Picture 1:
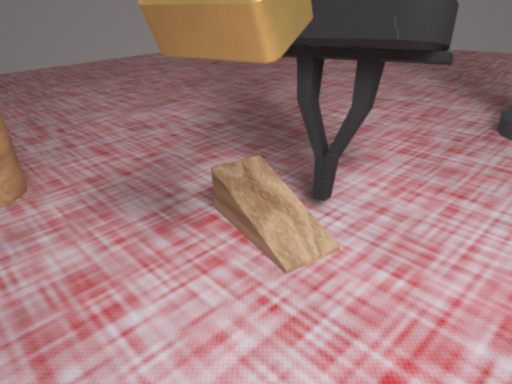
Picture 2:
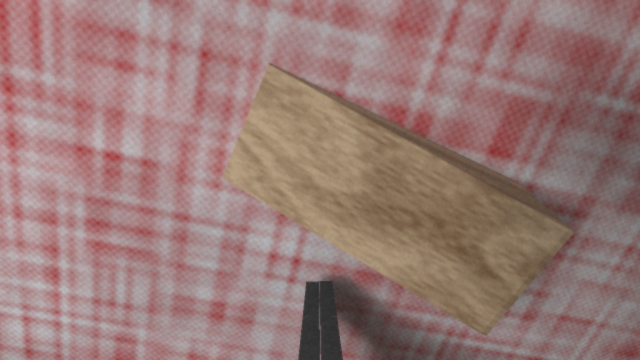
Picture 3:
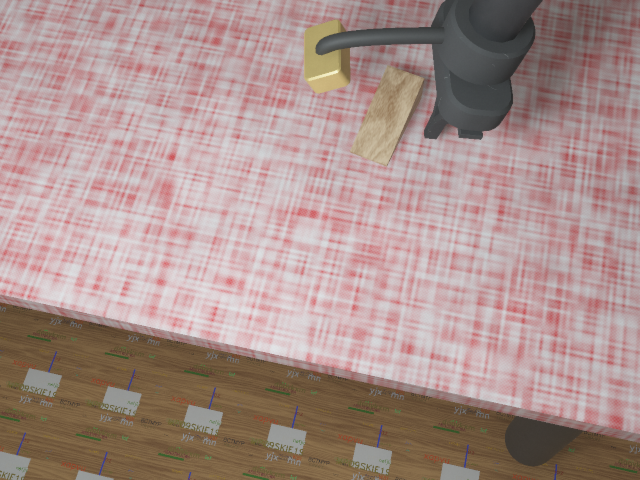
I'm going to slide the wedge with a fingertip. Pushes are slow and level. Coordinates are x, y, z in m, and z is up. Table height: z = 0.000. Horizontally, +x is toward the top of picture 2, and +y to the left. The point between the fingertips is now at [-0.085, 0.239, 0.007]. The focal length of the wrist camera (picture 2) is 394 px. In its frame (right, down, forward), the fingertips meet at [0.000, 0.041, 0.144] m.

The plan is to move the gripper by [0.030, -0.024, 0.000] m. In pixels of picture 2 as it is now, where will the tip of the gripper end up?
[390, 219]

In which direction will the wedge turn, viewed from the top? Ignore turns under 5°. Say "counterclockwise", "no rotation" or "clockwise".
no rotation
